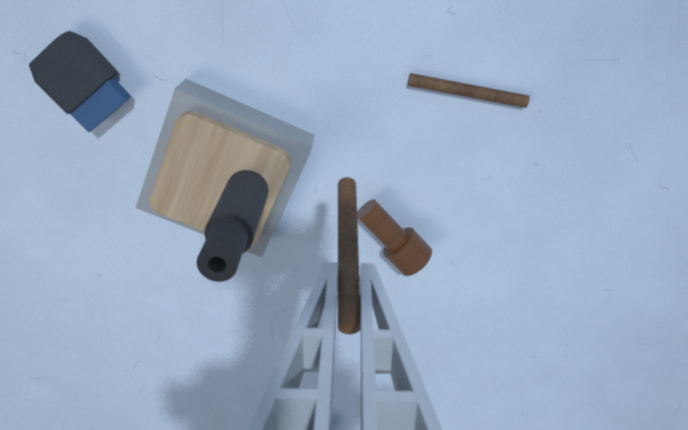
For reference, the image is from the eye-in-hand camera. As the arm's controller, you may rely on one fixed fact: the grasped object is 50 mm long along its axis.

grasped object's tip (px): [346, 184]
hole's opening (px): [216, 264]
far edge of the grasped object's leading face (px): [344, 191]
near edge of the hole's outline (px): [218, 256]
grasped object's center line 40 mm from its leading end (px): [348, 292]
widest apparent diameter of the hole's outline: 19 px
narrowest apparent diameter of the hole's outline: 16 px
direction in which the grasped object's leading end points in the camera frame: [-0.01, -0.67, 0.74]
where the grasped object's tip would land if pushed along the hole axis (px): [347, 176]
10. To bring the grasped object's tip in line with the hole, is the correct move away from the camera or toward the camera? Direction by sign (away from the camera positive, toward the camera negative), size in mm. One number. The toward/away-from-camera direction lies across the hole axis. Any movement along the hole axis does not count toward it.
40.7
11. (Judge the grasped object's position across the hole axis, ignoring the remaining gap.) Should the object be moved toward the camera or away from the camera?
away from the camera
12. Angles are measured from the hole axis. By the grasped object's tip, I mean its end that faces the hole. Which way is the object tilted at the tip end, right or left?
Left
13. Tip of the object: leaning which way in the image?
Left
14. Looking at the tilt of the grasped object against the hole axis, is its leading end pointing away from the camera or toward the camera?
toward
